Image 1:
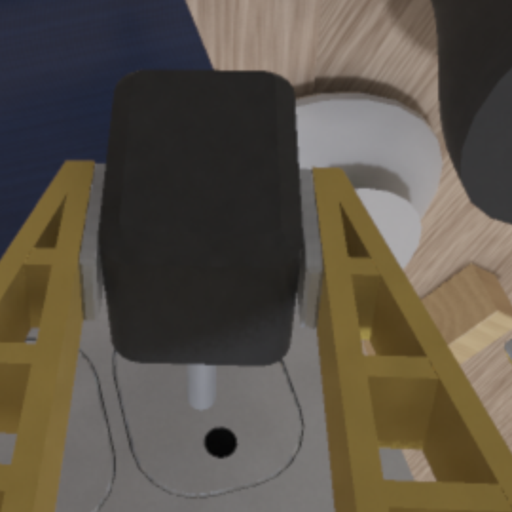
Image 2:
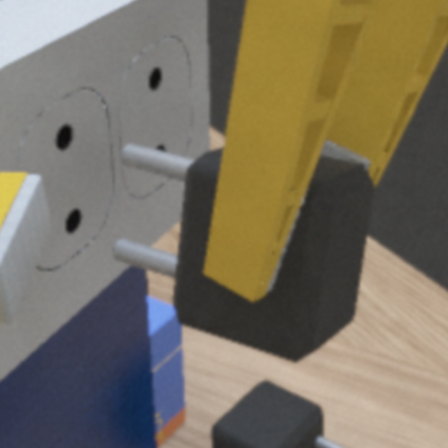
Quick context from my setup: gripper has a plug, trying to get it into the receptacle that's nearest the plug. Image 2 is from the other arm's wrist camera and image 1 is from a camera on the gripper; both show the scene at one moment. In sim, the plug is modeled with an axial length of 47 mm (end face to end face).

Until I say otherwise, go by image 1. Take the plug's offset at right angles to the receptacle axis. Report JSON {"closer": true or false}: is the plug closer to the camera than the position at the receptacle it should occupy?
{"closer": false}
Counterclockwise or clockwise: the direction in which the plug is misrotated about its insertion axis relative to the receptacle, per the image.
clockwise
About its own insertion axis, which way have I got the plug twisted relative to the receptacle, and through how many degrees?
Clockwise, through 16 degrees.
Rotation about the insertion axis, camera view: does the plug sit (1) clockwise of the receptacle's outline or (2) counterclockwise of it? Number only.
1
